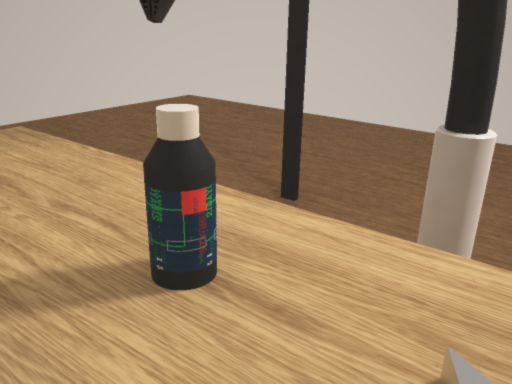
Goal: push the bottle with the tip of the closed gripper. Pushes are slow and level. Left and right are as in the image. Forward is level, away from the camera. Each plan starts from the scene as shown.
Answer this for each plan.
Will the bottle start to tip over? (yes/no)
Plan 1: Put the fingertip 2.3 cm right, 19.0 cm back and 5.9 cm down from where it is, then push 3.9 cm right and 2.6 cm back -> yes
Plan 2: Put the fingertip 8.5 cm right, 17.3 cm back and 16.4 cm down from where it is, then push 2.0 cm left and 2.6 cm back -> no
